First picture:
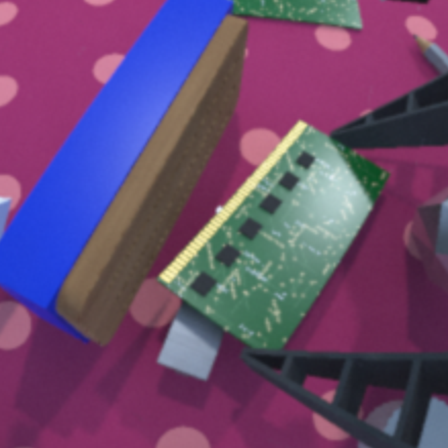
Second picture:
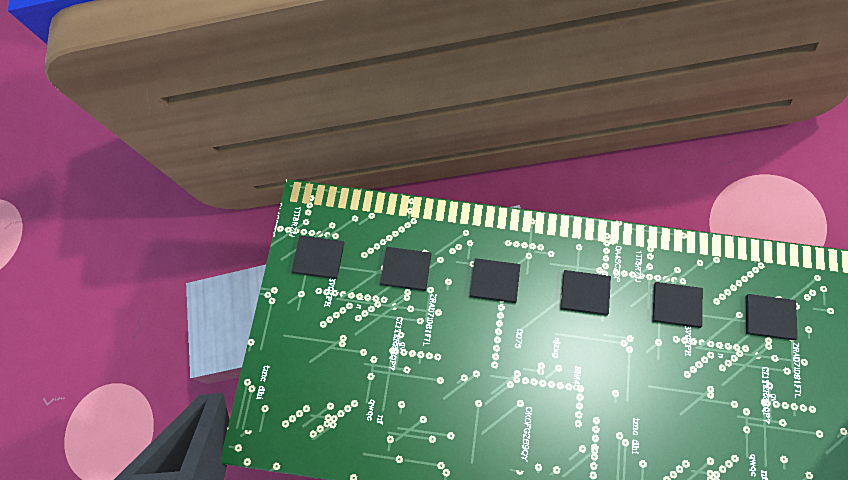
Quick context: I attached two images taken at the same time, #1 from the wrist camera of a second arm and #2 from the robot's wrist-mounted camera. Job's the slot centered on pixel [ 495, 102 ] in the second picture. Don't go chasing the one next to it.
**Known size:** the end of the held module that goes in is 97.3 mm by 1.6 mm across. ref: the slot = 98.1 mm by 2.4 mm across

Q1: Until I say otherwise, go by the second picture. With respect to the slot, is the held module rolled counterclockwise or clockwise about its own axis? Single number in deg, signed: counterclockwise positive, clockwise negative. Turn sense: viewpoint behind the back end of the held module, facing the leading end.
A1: -12
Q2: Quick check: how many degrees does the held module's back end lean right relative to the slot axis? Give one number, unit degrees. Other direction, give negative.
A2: -12
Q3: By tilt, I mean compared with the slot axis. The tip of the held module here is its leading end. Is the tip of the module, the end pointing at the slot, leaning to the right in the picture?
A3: Yes
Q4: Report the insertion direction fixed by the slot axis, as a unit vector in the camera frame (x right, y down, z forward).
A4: [-0.07, -0.93, 0.36]
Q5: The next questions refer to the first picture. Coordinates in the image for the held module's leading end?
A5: (239, 189)
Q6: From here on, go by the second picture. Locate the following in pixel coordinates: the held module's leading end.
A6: (581, 217)
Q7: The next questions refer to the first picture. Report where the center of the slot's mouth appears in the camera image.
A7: (181, 183)
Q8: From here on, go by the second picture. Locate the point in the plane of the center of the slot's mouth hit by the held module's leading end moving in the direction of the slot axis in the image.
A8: (565, 117)
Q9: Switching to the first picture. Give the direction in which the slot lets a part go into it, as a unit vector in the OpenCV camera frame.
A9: [-0.89, -0.38, 0.26]
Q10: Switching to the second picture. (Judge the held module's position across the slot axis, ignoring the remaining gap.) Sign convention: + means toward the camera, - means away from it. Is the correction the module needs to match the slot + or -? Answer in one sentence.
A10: The correction is +.
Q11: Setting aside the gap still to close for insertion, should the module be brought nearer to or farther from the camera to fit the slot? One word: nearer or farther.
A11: nearer
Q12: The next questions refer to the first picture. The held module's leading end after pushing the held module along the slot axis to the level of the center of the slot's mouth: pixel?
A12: (194, 170)
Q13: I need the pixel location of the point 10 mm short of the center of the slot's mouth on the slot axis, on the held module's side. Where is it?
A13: (207, 194)
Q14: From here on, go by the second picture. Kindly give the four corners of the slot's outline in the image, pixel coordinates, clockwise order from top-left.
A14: (221, 145), (806, 44), (802, 53), (228, 151)
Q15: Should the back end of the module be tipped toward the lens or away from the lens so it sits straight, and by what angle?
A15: Away from the lens, 3°
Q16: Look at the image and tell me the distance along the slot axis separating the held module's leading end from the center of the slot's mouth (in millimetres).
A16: 18.5
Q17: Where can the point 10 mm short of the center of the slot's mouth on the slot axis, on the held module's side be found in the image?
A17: (501, 157)
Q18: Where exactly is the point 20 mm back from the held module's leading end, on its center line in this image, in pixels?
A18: (572, 337)
